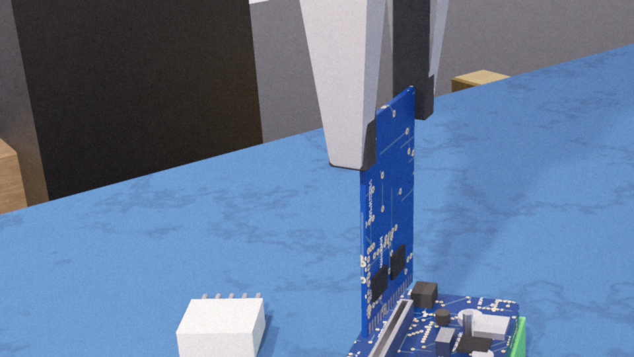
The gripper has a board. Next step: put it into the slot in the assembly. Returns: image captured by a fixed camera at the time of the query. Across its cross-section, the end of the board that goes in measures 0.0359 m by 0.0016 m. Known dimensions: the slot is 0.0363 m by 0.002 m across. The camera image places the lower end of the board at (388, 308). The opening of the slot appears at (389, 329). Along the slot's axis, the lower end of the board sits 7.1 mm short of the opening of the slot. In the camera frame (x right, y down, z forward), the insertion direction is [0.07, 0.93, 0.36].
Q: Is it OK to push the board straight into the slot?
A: Not yet. Tilt the board's tail end 3° left, pivoting on its bottom. Roll it 7° counterclockwise, as seen from its tail end. Then guide it straight in.
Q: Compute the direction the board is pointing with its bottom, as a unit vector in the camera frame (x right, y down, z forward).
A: [0.03, 0.93, 0.38]
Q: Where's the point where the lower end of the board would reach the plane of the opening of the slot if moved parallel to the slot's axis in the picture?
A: (389, 329)
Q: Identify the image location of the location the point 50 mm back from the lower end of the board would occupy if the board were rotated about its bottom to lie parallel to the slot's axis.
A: (380, 148)
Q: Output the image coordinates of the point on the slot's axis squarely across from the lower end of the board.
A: (388, 308)
